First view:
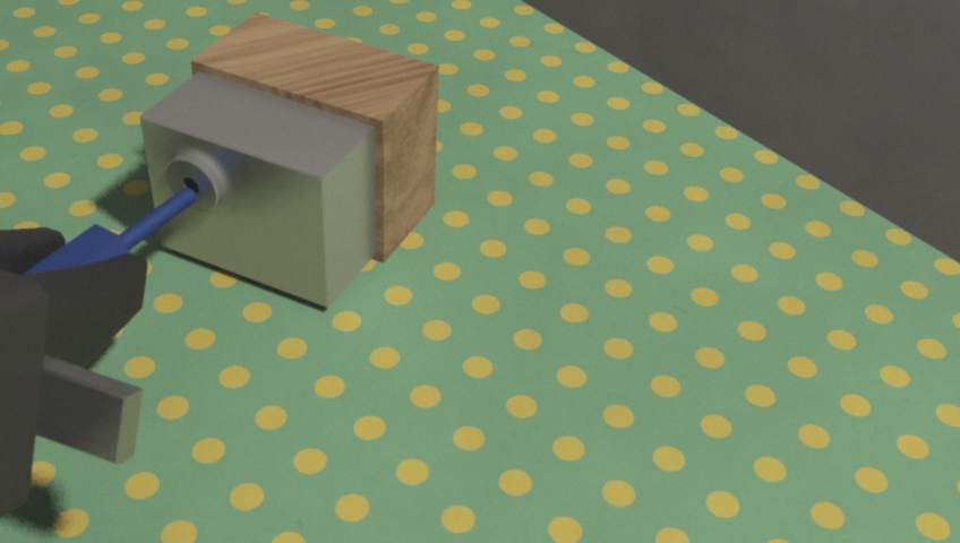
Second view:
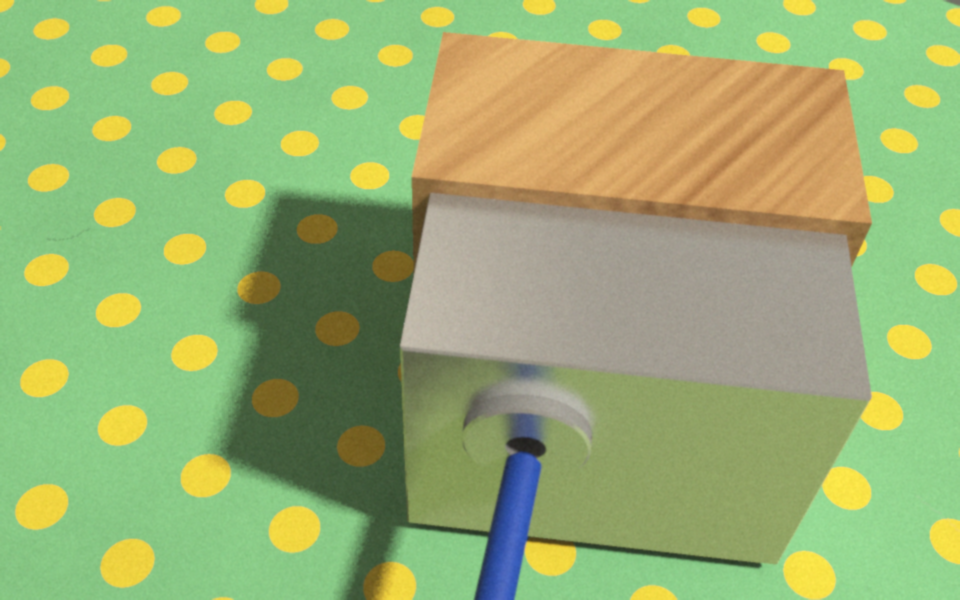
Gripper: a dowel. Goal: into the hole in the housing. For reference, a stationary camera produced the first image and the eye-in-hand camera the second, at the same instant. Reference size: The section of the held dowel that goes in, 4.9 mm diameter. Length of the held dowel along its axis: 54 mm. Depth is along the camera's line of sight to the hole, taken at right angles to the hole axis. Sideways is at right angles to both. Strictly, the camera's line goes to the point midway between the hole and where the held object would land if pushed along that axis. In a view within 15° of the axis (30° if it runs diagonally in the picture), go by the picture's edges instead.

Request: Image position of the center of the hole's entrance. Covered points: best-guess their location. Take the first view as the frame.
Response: (190, 186)
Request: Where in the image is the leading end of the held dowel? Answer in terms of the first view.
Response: (191, 193)
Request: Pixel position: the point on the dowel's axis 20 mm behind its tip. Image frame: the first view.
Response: (139, 231)
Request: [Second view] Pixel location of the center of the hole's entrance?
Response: (525, 448)
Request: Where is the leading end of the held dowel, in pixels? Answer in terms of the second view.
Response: (524, 459)
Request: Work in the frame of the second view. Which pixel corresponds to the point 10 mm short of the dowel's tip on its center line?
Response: (510, 525)
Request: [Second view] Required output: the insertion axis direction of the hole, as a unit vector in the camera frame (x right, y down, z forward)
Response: [0.11, -0.76, 0.64]
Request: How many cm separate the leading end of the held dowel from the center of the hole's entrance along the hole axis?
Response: 0.03 cm
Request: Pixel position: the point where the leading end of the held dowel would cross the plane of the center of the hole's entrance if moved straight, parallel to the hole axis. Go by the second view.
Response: (524, 457)
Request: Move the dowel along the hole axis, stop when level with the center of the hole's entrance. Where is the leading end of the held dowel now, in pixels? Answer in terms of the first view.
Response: (191, 193)
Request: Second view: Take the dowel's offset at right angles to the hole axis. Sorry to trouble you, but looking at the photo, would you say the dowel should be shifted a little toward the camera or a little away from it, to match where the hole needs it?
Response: toward
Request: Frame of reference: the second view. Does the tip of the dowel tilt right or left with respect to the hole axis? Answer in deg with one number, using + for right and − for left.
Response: 6
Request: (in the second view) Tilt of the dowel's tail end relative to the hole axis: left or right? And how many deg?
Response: 6 deg left
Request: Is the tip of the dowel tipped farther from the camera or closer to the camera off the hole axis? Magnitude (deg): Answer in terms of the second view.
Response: 0 deg
